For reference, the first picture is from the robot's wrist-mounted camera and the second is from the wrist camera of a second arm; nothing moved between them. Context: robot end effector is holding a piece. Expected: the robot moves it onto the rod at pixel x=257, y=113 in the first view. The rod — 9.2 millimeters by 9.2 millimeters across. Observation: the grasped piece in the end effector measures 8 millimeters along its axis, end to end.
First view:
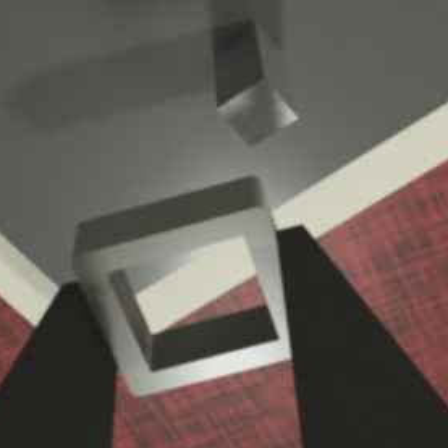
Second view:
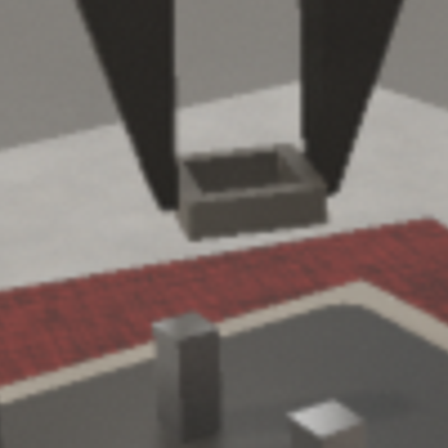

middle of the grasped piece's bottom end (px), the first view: [193, 270]
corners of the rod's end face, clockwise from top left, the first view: [216, 109], [264, 77], [297, 118], [250, 148]
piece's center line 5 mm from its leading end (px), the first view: [194, 293]
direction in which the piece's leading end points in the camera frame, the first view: [-0.05, -0.44, 0.90]
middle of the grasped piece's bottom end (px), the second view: [243, 209]
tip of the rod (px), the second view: [185, 325]
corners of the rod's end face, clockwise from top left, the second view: [152, 323], [193, 311], [219, 327], [177, 340]
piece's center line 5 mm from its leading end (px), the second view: [242, 185]
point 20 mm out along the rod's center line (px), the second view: [181, 228]
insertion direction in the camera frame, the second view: [0.00, 0.92, 0.40]
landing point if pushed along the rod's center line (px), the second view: [245, 291]
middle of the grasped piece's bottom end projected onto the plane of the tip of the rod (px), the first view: [192, 199]

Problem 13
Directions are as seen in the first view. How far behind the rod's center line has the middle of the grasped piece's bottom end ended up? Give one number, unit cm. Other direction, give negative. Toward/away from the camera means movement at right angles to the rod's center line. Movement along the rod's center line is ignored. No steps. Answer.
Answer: 1.54

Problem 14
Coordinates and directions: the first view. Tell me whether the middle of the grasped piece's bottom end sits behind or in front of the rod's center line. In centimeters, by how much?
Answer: behind, 1.54 cm

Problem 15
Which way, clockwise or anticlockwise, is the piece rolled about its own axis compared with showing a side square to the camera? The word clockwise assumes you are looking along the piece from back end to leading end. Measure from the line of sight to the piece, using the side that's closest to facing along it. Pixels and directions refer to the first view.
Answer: anticlockwise

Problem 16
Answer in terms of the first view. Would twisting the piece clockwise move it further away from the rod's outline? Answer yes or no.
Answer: Yes

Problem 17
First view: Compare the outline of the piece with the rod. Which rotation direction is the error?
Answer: Clockwise

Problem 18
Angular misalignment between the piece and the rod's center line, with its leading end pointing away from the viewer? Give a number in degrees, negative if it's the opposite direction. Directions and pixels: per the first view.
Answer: 0
